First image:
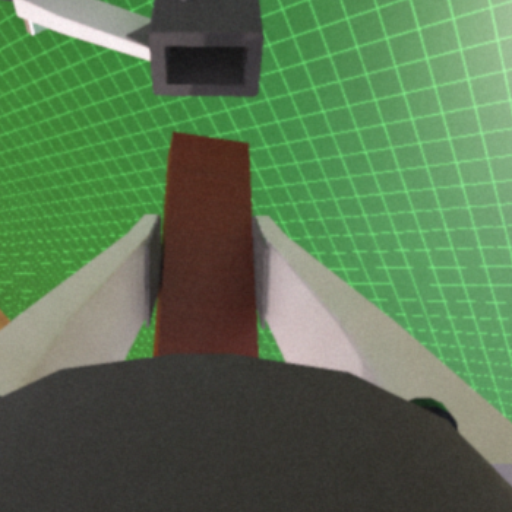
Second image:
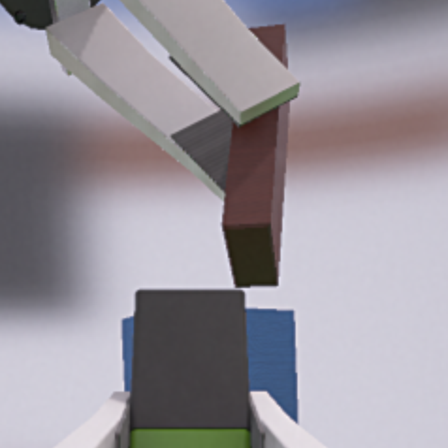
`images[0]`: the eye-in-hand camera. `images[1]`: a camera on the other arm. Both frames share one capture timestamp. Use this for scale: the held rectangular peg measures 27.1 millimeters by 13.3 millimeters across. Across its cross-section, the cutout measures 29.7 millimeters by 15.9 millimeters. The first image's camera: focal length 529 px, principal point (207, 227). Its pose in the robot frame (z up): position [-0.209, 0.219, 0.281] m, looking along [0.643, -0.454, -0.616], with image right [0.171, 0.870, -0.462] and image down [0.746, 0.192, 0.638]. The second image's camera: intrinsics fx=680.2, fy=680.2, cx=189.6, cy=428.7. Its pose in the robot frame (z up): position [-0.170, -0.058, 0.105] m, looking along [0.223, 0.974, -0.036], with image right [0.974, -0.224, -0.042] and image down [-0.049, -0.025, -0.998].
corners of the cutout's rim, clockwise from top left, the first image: (164, 46), (247, 47), (245, 85), (166, 84)
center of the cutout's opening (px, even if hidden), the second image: (190, 334)
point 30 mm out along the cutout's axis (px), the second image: (190, 245)
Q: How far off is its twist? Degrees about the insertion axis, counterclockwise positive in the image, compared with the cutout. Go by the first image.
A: -11
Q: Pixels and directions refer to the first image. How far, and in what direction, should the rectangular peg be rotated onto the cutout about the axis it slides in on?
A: 11 degrees counterclockwise
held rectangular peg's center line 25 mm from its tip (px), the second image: (256, 192)
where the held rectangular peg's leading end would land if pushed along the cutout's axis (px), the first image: (208, 105)
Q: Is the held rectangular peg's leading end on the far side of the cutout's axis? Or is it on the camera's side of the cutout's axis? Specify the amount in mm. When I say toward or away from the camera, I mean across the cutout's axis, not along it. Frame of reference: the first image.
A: 17.3 mm to the far side
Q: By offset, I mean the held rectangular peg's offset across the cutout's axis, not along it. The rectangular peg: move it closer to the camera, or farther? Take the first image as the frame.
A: Closer
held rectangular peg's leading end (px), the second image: (251, 259)
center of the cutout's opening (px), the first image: (205, 66)
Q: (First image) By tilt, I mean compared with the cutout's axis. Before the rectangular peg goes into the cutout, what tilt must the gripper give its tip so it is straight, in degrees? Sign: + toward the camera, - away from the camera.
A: -6°
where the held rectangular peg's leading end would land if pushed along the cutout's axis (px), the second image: (254, 336)
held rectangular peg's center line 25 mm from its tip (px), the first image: (206, 203)
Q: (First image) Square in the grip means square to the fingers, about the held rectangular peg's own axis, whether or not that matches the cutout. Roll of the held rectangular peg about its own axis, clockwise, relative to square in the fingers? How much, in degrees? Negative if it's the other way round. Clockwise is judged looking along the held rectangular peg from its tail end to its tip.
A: 11
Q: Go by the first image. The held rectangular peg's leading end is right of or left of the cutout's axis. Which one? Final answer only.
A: right
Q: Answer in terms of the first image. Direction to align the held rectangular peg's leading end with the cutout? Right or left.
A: left
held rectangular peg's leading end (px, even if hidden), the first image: (207, 148)
